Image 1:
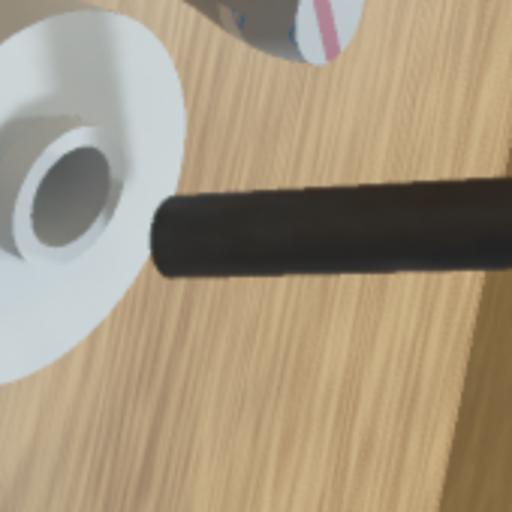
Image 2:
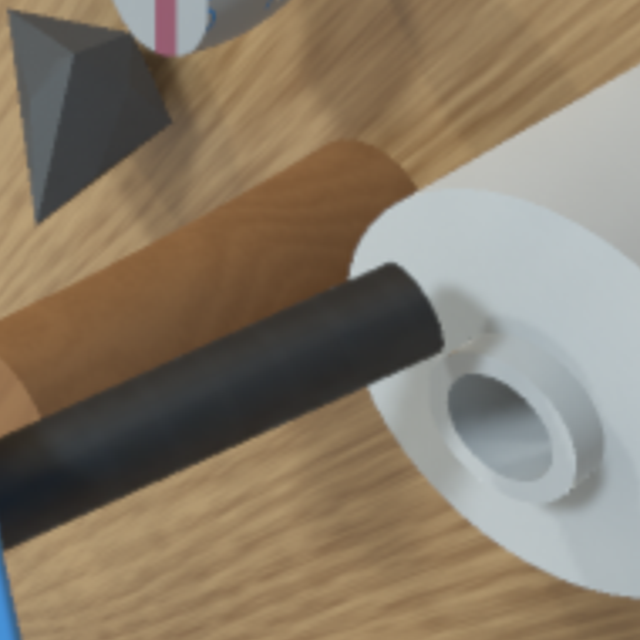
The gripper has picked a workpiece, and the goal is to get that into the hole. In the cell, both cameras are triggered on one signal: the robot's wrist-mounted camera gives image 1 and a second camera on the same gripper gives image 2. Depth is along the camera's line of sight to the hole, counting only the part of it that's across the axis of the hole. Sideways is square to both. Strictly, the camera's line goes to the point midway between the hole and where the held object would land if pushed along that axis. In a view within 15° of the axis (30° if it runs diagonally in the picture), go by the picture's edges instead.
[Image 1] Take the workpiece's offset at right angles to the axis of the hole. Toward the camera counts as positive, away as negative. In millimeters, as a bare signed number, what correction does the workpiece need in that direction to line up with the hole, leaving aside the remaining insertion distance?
14.8
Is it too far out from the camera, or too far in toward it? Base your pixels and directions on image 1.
Too far out from the camera, 14.8 mm.
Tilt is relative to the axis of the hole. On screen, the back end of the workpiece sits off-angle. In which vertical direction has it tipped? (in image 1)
Up
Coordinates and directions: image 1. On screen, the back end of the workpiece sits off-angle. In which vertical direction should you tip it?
Down
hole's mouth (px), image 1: [72, 196]
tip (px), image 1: [173, 236]
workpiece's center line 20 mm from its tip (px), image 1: [319, 230]
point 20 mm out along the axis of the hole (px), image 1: [205, 256]
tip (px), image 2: [412, 308]
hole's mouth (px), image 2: [498, 427]
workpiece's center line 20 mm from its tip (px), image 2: [227, 391]
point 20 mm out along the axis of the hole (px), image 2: [358, 525]
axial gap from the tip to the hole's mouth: 4.4 mm
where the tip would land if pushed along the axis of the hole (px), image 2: [442, 289]
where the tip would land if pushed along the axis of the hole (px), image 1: [147, 224]
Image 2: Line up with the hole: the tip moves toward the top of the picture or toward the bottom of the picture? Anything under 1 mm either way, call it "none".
down
